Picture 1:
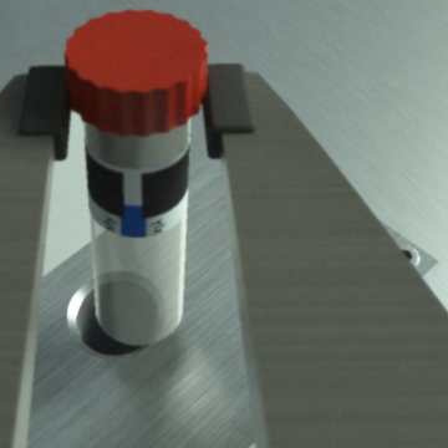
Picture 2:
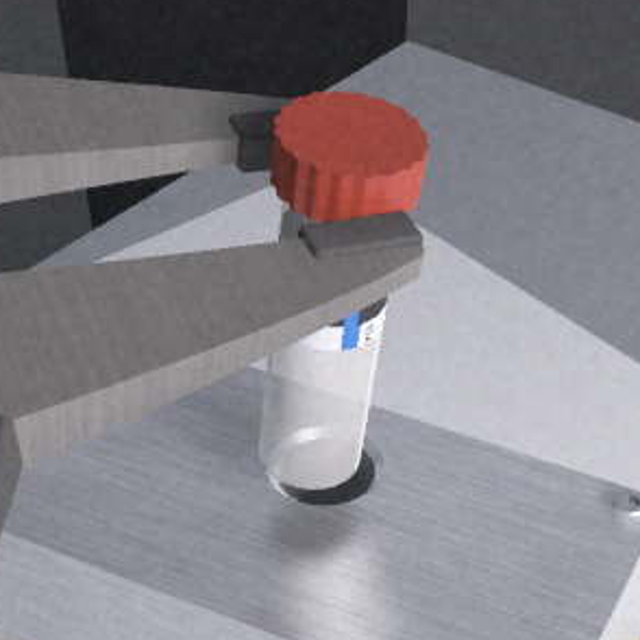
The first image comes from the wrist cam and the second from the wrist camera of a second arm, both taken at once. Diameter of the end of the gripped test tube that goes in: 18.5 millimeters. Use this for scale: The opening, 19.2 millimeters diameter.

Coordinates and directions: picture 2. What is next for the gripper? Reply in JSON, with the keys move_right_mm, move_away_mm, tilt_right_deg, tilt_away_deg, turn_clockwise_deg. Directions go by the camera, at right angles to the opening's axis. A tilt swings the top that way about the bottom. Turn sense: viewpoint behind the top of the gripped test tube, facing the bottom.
{"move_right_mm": 2.9, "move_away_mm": 7.6, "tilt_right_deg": -7, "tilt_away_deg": 3, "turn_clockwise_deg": 0}
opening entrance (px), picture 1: (116, 313)
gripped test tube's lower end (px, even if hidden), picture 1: (139, 310)
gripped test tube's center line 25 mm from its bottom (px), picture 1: (138, 231)
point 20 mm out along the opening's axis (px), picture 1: (104, 262)
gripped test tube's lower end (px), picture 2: (309, 456)
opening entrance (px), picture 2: (325, 464)
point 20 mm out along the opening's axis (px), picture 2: (322, 383)
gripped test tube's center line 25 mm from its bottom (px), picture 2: (322, 353)
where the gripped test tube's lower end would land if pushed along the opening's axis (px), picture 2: (310, 492)
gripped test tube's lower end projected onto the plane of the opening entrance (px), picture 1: (143, 333)

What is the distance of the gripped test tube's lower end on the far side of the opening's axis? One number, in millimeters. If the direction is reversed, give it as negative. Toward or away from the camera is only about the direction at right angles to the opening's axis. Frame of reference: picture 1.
-6.5

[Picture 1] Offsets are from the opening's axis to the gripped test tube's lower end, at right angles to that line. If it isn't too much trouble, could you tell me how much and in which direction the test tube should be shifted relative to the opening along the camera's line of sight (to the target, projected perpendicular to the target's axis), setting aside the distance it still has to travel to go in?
6.5 mm away from the camera
